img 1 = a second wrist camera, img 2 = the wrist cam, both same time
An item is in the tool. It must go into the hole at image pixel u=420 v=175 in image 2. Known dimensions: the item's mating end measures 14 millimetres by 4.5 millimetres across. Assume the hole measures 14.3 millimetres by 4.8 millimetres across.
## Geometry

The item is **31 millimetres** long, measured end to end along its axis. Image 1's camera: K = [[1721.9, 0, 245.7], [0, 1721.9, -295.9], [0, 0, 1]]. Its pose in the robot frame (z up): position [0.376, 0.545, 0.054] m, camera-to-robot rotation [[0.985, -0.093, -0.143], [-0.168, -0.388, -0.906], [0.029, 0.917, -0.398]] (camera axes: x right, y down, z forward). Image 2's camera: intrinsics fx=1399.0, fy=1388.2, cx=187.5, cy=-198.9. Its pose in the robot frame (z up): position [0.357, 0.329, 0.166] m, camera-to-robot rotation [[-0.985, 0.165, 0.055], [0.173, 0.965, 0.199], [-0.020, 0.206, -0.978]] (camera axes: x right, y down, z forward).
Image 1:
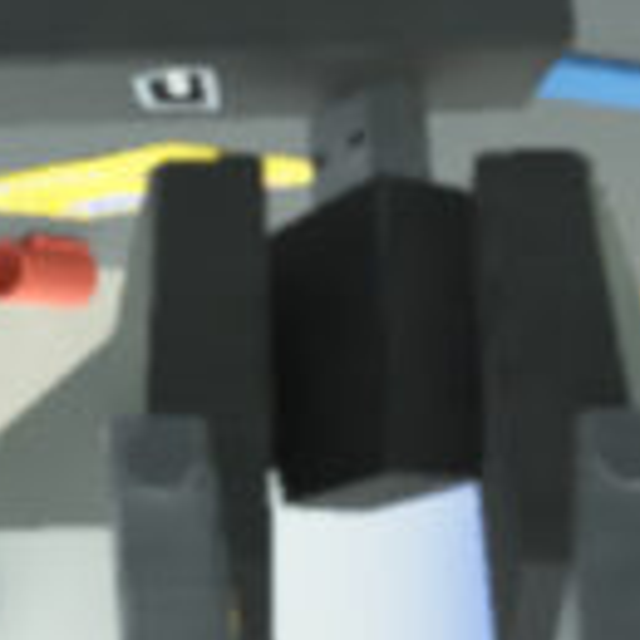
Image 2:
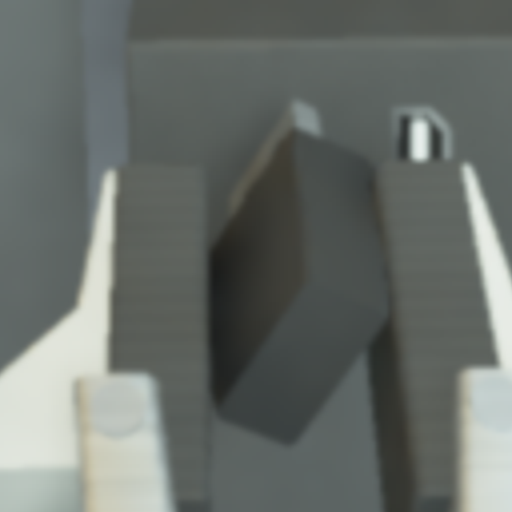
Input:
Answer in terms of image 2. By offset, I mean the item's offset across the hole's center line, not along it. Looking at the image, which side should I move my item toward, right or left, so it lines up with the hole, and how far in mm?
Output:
Right, 14.4 mm
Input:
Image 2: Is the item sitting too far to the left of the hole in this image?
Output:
Yes
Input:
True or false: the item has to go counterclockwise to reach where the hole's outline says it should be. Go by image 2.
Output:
True.
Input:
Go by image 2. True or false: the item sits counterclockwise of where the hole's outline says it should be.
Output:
False.
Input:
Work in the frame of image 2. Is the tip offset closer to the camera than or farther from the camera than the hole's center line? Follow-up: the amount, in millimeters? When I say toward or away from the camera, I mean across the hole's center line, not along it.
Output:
closer, 5.8 mm
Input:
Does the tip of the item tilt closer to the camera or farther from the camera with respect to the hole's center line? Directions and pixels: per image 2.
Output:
closer
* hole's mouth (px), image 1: [177, 90]
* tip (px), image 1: [358, 105]
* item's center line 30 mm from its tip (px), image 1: [377, 488]
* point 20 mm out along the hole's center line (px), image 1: [180, 345]
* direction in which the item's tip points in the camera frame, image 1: [-0.01, -0.84, 0.55]
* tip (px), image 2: [279, 155]
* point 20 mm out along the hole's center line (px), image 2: [450, 273]
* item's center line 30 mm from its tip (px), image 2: [299, 362]
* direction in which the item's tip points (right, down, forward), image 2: [0.00, -0.37, 0.93]
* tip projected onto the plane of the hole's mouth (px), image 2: [279, 150]
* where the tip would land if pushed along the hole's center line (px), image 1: [358, 91]
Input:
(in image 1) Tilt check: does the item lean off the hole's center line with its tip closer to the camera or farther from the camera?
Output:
farther
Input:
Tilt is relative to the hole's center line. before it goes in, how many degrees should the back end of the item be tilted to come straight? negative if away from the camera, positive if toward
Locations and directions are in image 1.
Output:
-9.8°
